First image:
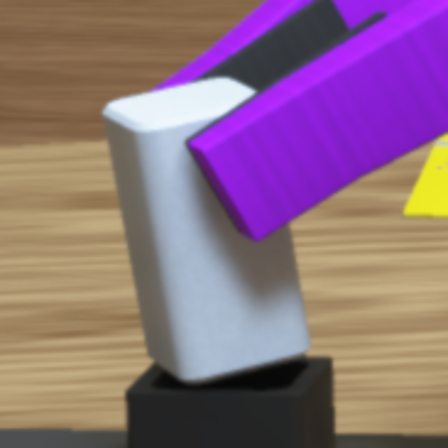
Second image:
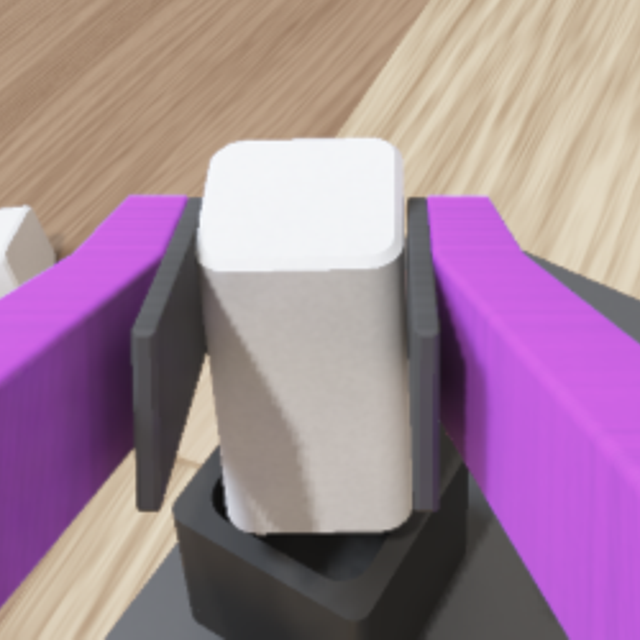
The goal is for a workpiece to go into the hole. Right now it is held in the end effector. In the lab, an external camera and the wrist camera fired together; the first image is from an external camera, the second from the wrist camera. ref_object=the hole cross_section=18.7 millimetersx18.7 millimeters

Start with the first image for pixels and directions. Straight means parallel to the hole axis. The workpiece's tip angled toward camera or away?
away

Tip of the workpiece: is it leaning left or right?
Right.

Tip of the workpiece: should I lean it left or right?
Left.

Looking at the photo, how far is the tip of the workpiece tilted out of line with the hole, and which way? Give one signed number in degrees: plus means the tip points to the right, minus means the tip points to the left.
7°
